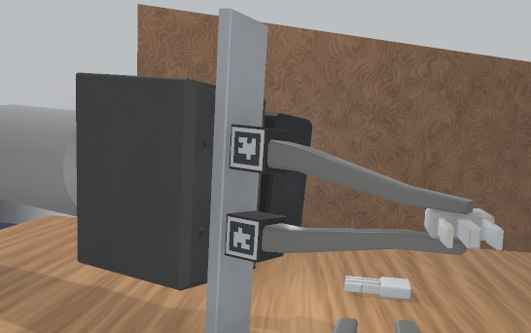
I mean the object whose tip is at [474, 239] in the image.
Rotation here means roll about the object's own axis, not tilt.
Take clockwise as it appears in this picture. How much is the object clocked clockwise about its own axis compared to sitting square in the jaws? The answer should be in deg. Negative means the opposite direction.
-4
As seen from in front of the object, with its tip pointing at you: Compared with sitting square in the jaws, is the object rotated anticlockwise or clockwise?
anticlockwise
